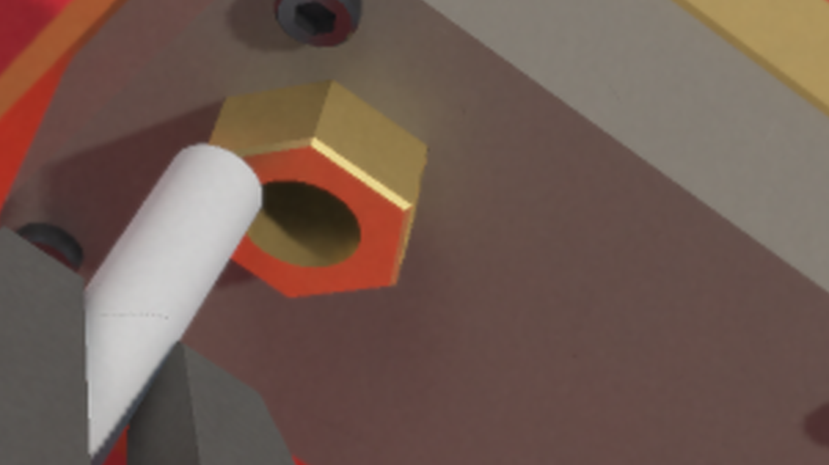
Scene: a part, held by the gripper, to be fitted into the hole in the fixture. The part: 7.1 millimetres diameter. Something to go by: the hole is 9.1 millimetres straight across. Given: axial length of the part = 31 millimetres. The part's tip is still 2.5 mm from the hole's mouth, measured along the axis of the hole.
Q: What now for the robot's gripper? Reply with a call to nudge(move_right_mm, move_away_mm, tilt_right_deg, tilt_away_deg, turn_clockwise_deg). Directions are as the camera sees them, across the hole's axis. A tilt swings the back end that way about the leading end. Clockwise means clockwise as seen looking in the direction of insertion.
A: nudge(6.6, 3.9, 9, 4, 0)
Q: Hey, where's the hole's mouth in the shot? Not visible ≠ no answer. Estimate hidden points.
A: (299, 224)
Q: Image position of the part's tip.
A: (216, 184)
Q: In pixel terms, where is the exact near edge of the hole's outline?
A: (314, 185)
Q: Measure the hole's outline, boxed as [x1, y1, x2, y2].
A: [239, 180, 361, 267]
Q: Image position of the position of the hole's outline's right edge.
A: (359, 245)
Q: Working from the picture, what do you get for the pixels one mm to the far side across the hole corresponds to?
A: 9.0
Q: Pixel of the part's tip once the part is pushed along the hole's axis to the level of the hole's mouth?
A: (225, 160)
